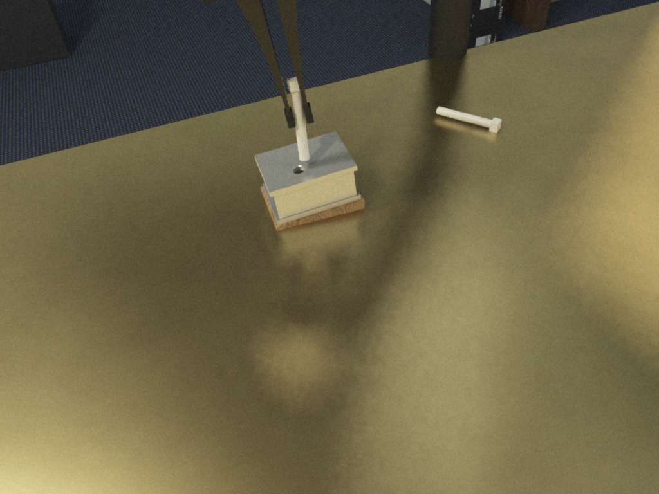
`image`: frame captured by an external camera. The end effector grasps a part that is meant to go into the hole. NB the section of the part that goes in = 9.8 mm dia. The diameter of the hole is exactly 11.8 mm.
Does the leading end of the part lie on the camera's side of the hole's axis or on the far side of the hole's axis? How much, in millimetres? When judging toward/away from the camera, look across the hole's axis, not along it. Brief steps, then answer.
Tip at (304, 159), hole at (298, 169)
Gap along the axis ≈ 8.6 mm
Pushed straight in, it lands at (306, 166)
Its miss has a component of 1.4 px away from the camera
Scale that way ≈ 0.61 px/mm
Offset = 1.4 / 0.61 = 2.3 mm
=> Far side, 2.3 mm
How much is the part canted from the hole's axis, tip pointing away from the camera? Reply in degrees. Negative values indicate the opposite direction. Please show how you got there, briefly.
If it were straight, the part would be seen about 54° from end-on
It's seen about 64° from end-on
Its back end leans 64 - 54 = 10° away from the camera, so its tip points towards the camera
=> -10
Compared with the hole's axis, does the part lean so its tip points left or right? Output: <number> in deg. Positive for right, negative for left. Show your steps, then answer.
Tip at (304, 159)
50 mm back along its center line: (298, 111)
If it were straight, that would be at (295, 115)
The difference has a component of 3.8 px right
At about 1.08 px/mm, that's 3.8 / 1.08 = 3.5 mm
Its back end leans asin(3.5 / 50) = 4° that way, so its tip points left
=> -4
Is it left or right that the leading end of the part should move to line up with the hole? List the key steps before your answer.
Tip at (304, 159), hole at (298, 169)
Gap along the axis ≈ 8.6 mm
Pushed straight in, it lands at (306, 166)
Its miss has a component of 7.9 px right
Scale that way ≈ 1.01 px/mm
Offset = 7.9 / 1.01 = 7.8 mm
=> Left
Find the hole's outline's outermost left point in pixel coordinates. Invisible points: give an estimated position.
(292, 170)
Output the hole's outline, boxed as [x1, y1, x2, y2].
[292, 165, 304, 173]
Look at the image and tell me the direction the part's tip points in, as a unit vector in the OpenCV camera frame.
[0.08, 0.82, 0.56]
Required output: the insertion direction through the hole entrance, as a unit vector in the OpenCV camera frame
[0.12, 0.70, 0.70]
